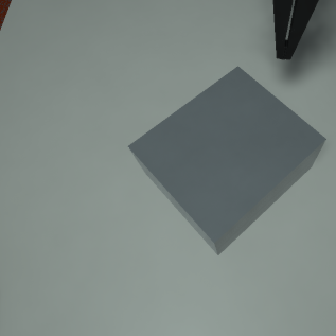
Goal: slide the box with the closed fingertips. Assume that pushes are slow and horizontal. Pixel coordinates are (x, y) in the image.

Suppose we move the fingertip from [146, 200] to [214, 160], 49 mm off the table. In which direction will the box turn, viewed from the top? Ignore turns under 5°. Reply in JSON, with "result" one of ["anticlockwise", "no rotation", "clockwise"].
{"result": "no rotation"}
